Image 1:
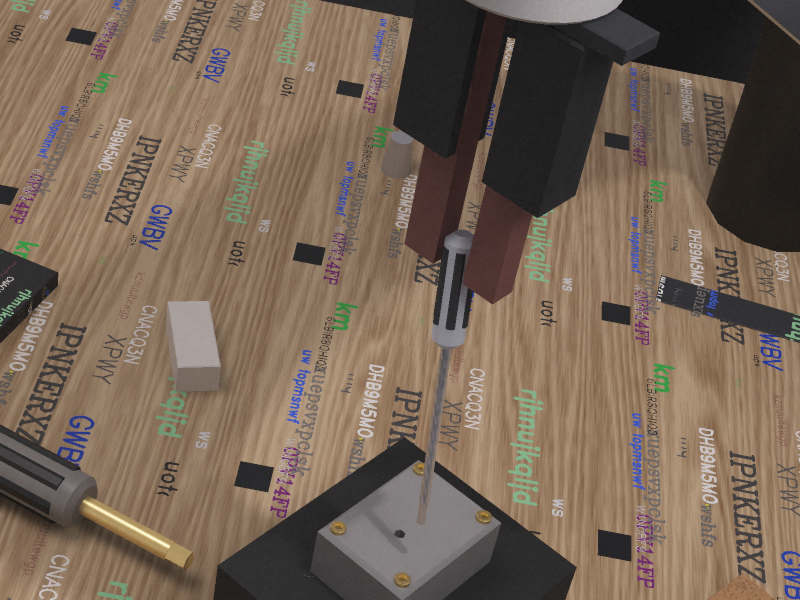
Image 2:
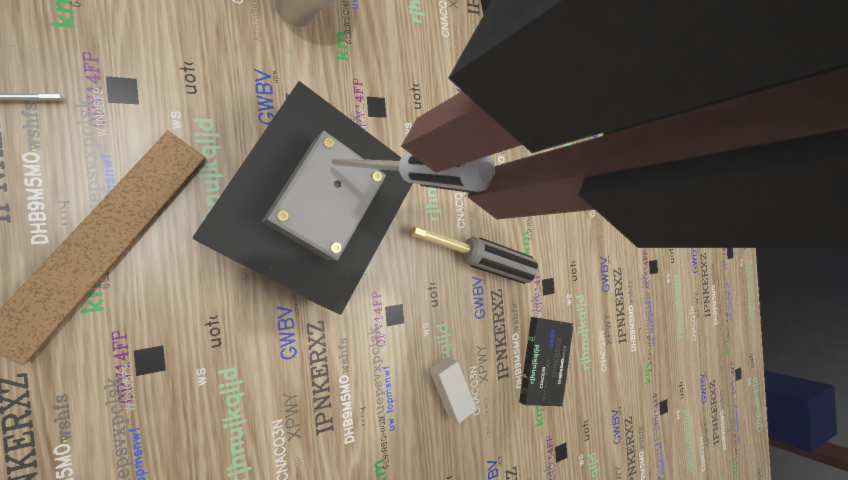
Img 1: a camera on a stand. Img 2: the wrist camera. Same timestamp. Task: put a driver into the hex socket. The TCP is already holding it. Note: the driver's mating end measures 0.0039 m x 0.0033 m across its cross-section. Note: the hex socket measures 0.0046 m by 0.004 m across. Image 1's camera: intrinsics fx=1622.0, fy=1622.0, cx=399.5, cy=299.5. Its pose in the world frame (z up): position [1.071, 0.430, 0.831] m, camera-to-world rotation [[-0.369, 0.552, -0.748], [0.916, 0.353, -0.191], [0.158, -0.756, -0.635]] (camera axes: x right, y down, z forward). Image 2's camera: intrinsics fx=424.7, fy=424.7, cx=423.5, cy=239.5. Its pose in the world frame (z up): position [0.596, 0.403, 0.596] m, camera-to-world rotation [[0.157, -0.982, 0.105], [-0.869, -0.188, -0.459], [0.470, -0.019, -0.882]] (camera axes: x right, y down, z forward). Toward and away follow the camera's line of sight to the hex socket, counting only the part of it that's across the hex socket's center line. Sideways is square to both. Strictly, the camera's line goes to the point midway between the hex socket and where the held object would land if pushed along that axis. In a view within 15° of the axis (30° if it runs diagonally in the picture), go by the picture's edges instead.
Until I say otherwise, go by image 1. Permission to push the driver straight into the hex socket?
Not yet. Swing the driver's rear end 5 deg right and 11 deg toward the camera, pivoting on its tip. Shift the driver 7.0 mm left and 9.1 mm away from the camera. Then push it straight in.
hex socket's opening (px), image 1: [399, 533]
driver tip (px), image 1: [421, 522]
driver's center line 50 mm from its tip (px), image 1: [437, 411]
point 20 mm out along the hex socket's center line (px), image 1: [408, 499]
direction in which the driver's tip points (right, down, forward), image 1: [-0.11, 0.88, 0.47]
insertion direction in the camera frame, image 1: [-0.16, 0.76, 0.64]
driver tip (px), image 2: [334, 161]
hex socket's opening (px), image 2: [337, 184]
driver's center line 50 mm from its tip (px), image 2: [376, 164]
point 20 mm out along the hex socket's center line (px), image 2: [348, 179]
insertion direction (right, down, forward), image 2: [-0.47, 0.02, 0.88]
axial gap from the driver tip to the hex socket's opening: 18.9 mm
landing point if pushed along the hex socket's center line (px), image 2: [325, 167]
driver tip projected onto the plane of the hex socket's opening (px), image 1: [413, 555]
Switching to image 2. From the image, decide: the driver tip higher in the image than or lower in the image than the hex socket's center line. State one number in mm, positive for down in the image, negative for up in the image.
-11.3
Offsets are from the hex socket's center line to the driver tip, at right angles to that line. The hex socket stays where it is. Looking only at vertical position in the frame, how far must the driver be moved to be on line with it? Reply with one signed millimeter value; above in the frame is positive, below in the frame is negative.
-11.3 mm
